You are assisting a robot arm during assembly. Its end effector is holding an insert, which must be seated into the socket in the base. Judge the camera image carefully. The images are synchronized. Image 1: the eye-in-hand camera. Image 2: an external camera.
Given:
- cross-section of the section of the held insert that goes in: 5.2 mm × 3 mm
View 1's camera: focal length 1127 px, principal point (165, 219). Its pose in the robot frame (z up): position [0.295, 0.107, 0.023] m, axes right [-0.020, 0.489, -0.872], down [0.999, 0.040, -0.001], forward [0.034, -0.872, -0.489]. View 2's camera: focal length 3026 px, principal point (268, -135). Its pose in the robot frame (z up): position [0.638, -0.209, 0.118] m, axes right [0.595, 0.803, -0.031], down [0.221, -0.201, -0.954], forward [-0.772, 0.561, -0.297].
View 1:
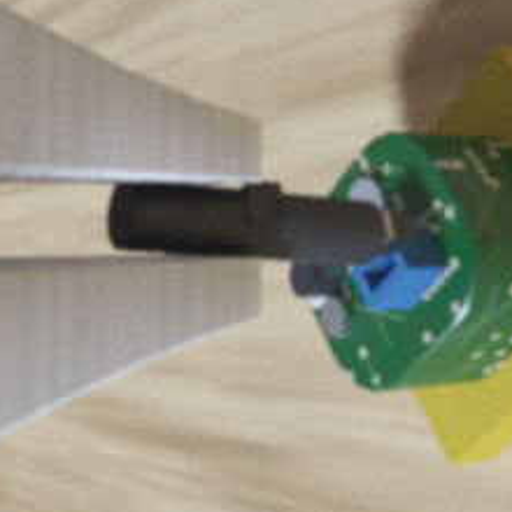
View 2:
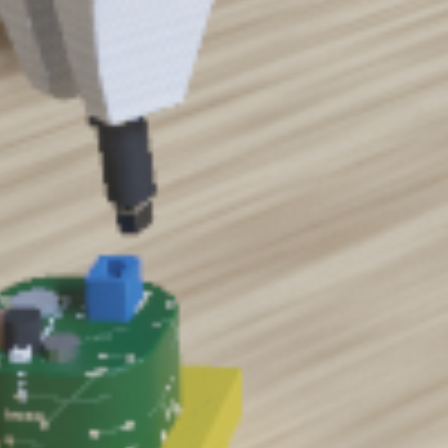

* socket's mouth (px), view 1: (378, 269)
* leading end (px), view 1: (402, 236)
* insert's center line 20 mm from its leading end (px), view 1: (246, 224)
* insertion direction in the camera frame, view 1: [0.87, 0.00, 0.49]
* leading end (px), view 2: (136, 228)
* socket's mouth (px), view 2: (113, 267)
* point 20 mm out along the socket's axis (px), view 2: (106, 137)
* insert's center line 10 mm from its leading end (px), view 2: (127, 164)
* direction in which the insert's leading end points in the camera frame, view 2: [0.12, 0.95, 0.28]
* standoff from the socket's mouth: 2.5 mm
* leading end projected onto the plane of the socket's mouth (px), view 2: (137, 244)
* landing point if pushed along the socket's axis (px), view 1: (420, 236)
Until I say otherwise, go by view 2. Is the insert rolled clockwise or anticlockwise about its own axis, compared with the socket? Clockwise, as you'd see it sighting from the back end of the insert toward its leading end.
clockwise
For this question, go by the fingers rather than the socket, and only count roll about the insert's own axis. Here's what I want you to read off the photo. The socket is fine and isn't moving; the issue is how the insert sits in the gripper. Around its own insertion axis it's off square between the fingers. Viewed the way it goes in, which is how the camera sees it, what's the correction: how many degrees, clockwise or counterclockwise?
25 degrees clockwise
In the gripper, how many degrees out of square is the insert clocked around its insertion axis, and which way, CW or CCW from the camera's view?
25° CCW
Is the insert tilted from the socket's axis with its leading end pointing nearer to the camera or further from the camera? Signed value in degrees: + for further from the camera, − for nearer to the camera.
-1
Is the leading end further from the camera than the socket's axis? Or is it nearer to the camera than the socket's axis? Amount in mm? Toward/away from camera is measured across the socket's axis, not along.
further, 7.4 mm
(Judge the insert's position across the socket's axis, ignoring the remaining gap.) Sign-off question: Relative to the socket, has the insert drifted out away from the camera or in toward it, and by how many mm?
Out away from the camera, 7.4 mm
